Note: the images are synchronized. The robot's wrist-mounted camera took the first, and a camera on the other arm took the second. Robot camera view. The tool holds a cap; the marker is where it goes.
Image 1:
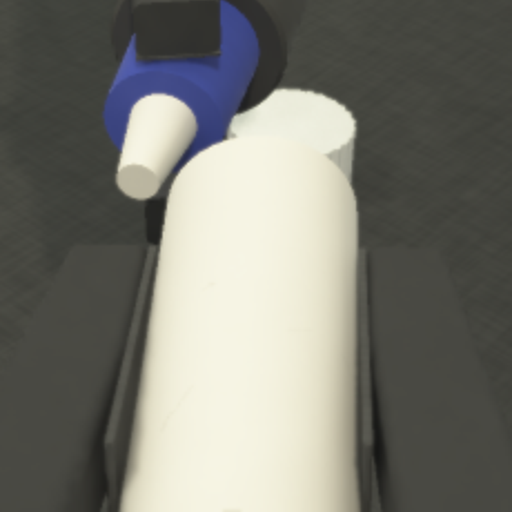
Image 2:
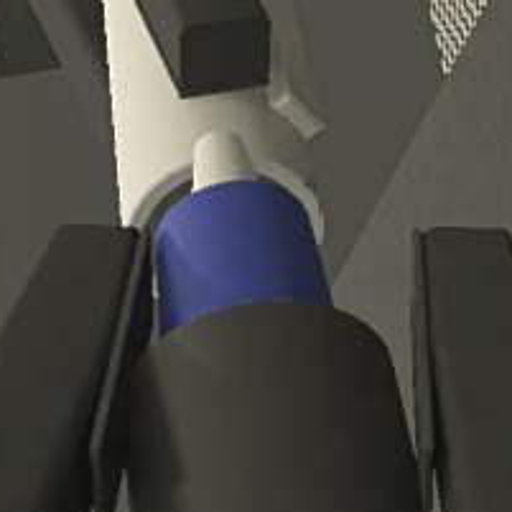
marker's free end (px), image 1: (137, 181)
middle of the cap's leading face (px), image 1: (262, 210)
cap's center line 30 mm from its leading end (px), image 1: (247, 427)
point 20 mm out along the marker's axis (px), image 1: (81, 308)
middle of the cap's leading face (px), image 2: (225, 237)
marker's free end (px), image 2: (219, 148)
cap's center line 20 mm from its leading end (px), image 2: (206, 121)
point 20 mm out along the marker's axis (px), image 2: (197, 11)
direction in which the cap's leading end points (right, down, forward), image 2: [0.17, 0.48, -0.86]
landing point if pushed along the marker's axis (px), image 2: (227, 249)
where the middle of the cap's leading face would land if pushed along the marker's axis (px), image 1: (265, 201)

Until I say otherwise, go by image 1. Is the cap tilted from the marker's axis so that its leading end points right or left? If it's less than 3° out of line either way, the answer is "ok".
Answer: left

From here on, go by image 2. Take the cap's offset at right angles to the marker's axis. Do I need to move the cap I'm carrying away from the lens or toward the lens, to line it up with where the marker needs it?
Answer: I need to move it toward the lens.

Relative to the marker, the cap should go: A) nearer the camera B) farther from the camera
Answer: A
